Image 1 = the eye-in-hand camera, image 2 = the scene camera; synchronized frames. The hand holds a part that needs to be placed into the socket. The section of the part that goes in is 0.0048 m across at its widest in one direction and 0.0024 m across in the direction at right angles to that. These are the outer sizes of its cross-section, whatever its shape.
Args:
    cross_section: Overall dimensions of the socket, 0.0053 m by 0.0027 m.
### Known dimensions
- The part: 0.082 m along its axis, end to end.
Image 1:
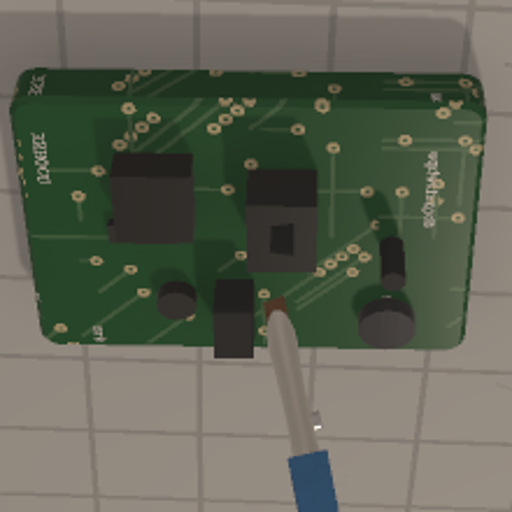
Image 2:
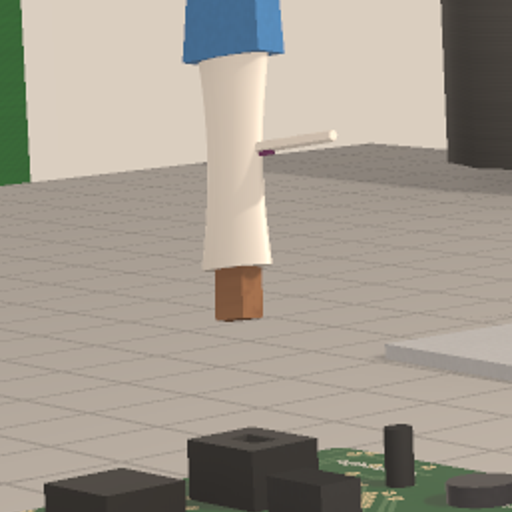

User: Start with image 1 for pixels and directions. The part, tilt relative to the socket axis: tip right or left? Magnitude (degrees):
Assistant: 9° left
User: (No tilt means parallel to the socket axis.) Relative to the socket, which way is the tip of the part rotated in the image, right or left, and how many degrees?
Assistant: Left, 9 degrees
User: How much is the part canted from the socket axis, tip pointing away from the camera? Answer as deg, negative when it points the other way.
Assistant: 10
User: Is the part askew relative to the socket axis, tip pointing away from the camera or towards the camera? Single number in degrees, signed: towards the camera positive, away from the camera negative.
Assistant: -10
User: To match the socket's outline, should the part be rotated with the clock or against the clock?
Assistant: with
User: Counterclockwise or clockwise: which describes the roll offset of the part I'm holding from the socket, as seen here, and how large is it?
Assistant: Counterclockwise, 8°.
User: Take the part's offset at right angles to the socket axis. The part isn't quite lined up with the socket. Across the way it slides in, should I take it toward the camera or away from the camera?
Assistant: away
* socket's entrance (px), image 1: (281, 240)
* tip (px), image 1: (276, 314)
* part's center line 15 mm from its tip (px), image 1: (296, 409)
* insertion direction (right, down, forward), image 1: [0.01, -0.58, 0.82]
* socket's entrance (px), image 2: (251, 438)
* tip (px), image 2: (237, 319)
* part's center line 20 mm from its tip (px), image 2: (234, 123)
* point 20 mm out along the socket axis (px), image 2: (242, 242)
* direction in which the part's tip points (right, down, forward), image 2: [0.04, 0.99, -0.13]
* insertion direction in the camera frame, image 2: [0.03, 0.99, 0.10]
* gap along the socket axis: 12 mm
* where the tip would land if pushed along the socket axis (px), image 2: (243, 437)
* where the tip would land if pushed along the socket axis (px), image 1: (279, 233)
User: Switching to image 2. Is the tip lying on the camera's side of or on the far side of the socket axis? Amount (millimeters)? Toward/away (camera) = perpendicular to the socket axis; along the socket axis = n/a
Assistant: 1 mm to the far side
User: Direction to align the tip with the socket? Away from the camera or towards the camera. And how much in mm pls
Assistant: 1 mm towards
